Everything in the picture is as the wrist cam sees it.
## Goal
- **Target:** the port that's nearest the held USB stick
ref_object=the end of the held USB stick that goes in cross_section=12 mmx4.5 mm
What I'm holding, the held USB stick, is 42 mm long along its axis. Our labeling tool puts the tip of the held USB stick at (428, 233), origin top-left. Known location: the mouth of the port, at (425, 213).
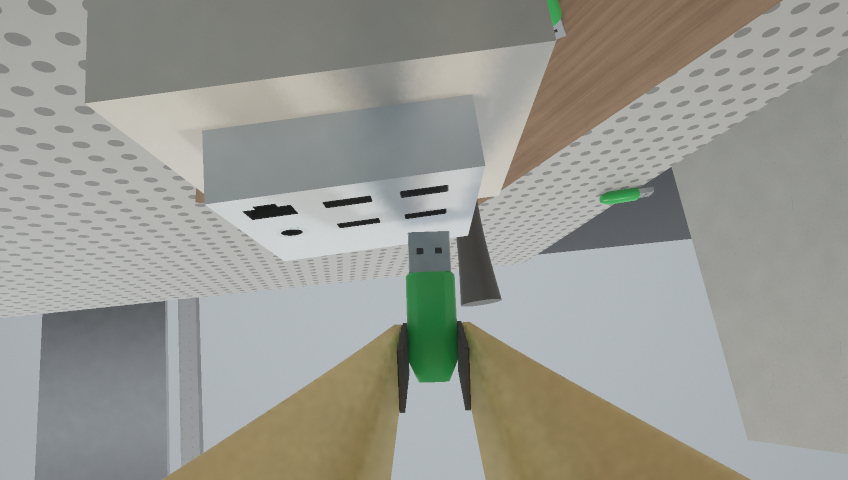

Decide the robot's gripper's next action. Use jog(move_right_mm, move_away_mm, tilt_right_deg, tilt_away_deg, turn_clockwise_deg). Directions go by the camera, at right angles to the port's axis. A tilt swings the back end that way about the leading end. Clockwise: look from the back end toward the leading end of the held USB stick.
jog(0.0, 1.0, 6, -2, 0)
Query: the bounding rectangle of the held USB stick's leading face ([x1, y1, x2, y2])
[407, 230, 449, 235]
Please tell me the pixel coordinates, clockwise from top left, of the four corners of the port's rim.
(404, 214), (446, 208), (446, 213), (405, 219)
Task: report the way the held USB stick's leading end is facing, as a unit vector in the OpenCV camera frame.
[-0.04, -0.98, 0.19]
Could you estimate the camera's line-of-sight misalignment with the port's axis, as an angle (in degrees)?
72
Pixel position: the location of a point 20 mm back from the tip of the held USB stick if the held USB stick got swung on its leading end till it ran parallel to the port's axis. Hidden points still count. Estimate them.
(438, 300)
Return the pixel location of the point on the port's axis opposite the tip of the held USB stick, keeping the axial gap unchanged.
(428, 234)
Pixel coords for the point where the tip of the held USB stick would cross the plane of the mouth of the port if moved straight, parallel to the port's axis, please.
(425, 212)
